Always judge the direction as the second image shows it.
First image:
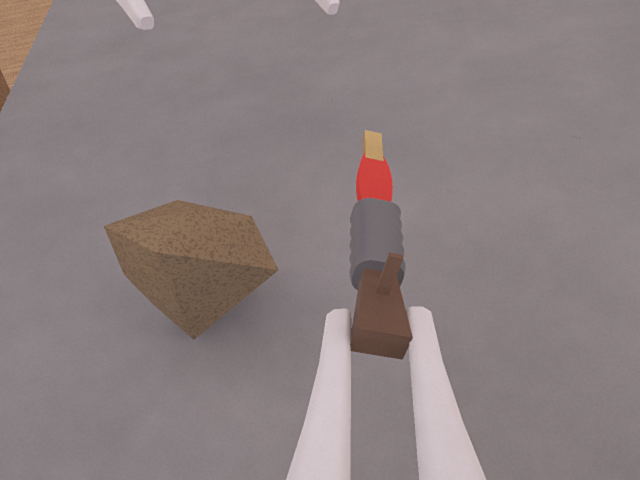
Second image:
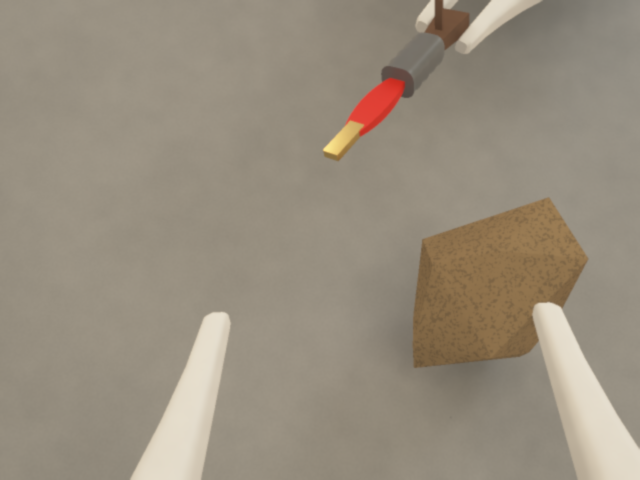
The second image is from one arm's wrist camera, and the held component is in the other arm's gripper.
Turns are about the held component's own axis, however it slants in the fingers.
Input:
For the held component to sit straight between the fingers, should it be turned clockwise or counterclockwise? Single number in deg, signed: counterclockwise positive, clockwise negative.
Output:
-17
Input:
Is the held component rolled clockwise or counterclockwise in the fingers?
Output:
Counterclockwise
